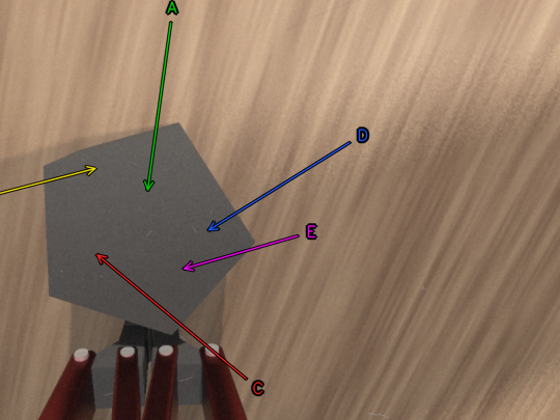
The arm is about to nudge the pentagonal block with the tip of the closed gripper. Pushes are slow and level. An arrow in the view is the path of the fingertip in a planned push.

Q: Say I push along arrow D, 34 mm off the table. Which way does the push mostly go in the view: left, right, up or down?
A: left

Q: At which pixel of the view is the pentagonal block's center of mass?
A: [145, 217]

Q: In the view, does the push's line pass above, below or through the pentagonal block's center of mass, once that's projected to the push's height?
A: Below it

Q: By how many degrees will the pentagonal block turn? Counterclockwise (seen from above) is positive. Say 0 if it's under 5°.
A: -20
